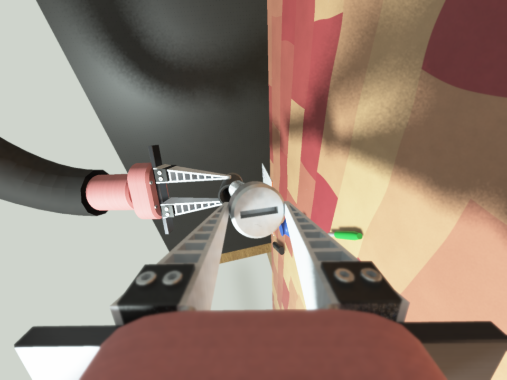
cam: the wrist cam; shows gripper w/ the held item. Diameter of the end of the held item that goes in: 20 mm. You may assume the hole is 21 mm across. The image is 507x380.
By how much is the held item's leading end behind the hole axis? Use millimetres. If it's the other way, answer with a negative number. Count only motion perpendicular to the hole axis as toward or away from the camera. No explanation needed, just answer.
-17.7
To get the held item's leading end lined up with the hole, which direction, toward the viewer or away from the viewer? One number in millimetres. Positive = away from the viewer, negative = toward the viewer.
17.7
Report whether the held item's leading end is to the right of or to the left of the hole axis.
right
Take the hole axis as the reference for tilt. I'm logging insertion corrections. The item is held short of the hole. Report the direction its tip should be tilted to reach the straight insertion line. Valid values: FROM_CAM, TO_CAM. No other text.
TO_CAM
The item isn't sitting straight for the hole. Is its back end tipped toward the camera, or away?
Toward
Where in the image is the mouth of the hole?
x=230, y=195
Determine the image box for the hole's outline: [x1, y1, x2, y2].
[221, 187, 238, 204]
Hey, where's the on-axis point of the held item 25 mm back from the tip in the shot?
x=241, y=193
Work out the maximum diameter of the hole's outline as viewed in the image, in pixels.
17
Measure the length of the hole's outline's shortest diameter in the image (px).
16
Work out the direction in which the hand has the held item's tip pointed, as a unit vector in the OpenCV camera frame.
[-0.23, -0.17, 0.96]
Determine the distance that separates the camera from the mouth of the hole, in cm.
26.3 cm
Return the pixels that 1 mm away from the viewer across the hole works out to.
0.8
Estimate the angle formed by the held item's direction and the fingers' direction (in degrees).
17
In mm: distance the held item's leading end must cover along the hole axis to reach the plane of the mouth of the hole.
Unclear at this size: probably 14 to 41 mm. A closer look would help.
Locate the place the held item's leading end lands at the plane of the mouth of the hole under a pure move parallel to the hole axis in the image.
x=238, y=182
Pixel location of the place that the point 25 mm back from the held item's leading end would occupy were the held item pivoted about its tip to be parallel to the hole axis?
x=237, y=196
